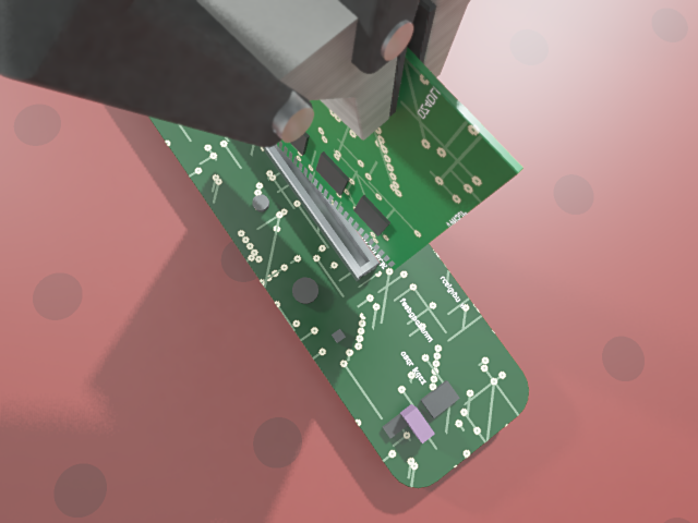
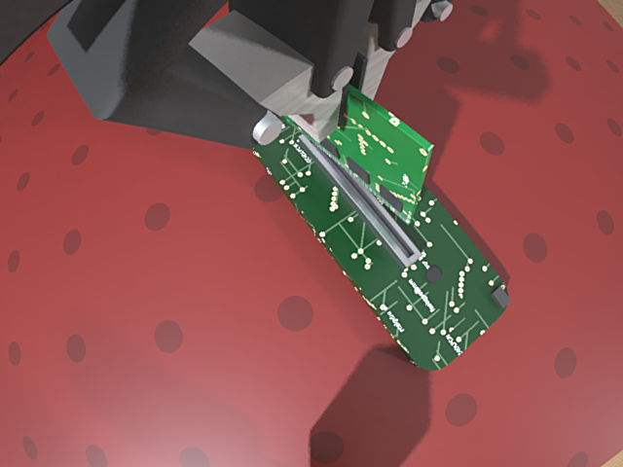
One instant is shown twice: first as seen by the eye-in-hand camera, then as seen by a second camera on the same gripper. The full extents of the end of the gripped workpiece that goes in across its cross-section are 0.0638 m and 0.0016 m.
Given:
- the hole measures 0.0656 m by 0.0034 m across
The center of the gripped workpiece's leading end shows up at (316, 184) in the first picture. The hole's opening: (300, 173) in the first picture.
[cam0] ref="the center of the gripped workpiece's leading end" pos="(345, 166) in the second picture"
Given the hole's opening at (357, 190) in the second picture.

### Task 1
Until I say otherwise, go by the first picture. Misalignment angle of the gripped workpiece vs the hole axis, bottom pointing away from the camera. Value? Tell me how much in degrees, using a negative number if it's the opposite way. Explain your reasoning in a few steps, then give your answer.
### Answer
If it were straight, the gripped workpiece would be seen about 20° from end-on
It's seen about 26° from end-on
Its tail end leans 26 - 20 = 6° farther from the camera, so its bottom points closer to the camera
Answer: -6

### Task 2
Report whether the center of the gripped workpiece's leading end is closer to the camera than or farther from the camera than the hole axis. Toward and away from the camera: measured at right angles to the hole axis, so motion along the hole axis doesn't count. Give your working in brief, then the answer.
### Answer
The first picture: bottom at (316, 184), hole at (300, 173)
The second picture: bottom at (345, 166), hole at (357, 190)
Let g be the gap along the axis, d the offset away from the first picture's camera, and s the offset to the right in the first picture
s ≈ 4.2 mm
In the first picture it looks -3.2 mm out along the axis: 0.36 g + 0.93 d - 0.04 s = -3.2
In the second picture it looks 8.0 mm out along the axis: 0.43 g - 0.87 d - 0.25 s = 8.0
Solving: g = 8.1 mm, d = -6.4 mm
Answer: closer

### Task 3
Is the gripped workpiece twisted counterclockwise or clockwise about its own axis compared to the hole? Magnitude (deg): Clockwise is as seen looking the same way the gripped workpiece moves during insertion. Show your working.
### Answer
Across its bottom, its midline runs from (241, 103) to (392, 266)
Matched to the hole, that would run from (254, 96) to (381, 275)
So it's rolled about 8° counterclockwise
Answer: 8° counterclockwise

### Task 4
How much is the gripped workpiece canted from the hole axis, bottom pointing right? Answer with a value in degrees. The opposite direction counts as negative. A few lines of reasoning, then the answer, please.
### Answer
Bottom at (316, 184)
30 mm back along its center line: (336, 123)
If it were straight, that would be at (314, 134)
The difference has a component of 22.8 px right
At about 4.78 px/mm, that's 22.8 / 4.78 = 4.8 mm
Its tail end leans asin(4.8 / 30) = 9° that way, so its bottom points left
Answer: -9

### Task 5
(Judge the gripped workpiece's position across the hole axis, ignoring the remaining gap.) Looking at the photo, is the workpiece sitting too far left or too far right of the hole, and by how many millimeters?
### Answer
Too far right, 4.2 mm

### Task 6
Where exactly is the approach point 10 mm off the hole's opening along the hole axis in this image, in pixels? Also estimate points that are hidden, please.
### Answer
(299, 160)

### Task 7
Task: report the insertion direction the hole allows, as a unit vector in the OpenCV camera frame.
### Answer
[-0.07, 0.16, 0.98]

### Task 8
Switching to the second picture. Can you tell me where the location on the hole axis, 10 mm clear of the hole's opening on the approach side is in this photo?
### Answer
(358, 178)

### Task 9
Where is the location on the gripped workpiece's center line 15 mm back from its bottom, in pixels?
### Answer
(339, 149)

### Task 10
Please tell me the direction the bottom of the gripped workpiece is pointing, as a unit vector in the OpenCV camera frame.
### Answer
[0.21, 0.20, 0.96]

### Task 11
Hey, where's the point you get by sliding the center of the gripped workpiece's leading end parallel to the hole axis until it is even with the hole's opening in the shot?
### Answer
(344, 176)

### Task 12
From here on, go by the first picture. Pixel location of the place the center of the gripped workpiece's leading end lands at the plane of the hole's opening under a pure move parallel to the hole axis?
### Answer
(316, 193)

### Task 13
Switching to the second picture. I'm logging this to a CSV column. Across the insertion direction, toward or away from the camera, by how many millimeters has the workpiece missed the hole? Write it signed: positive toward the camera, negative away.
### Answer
-5.2
